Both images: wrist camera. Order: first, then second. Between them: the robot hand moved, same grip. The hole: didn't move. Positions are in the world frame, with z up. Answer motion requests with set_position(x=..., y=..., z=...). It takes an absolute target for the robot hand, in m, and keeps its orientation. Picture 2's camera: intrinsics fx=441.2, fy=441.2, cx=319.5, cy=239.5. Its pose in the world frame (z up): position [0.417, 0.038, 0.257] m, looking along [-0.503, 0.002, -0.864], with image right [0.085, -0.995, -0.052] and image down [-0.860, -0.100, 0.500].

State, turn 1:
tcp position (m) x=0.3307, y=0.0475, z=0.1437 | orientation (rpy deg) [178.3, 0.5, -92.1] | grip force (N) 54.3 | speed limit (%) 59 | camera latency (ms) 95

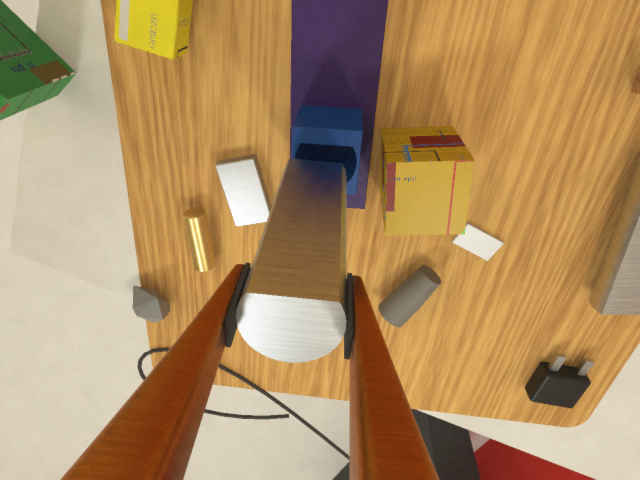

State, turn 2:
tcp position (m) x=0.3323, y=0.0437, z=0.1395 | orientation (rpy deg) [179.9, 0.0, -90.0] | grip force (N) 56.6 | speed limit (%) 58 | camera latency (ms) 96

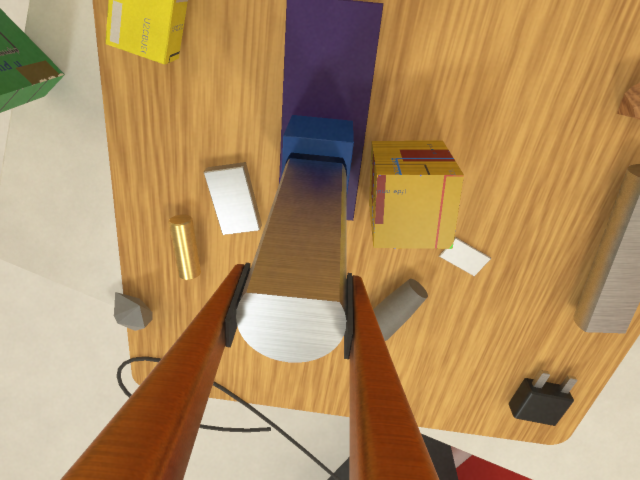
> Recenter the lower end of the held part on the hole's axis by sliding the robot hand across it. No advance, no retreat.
set_position(x=0.3323, y=0.0437, z=0.1395)

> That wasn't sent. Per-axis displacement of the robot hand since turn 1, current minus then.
x=0.0016, y=-0.0038, z=-0.0042

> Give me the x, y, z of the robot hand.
x=0.3323, y=0.0437, z=0.1395

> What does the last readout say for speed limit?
58%
